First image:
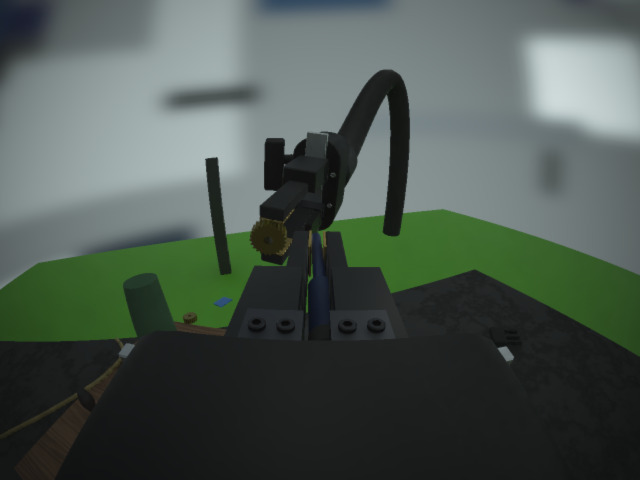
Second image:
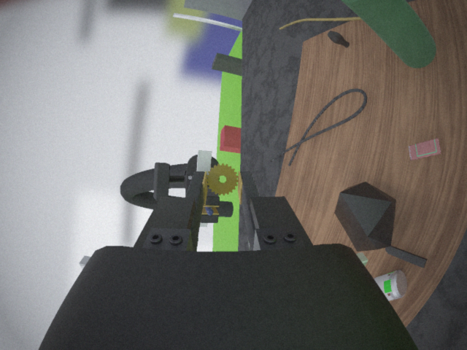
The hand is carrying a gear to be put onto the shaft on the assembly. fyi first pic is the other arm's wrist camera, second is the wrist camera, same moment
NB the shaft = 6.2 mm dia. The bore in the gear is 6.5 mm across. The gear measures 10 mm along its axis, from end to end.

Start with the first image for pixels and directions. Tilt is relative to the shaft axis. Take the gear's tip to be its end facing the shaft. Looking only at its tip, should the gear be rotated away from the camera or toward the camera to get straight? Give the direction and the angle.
Toward the camera, 11.8°
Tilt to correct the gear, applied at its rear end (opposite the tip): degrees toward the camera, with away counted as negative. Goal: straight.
-11.8°
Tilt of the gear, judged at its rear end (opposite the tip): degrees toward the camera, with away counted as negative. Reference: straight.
11.8°
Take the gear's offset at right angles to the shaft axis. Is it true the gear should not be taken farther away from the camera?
Yes
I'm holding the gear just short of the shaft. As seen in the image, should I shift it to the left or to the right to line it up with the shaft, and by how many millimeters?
To the right, 31.0 mm
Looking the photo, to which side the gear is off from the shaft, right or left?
Left
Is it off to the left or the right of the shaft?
left
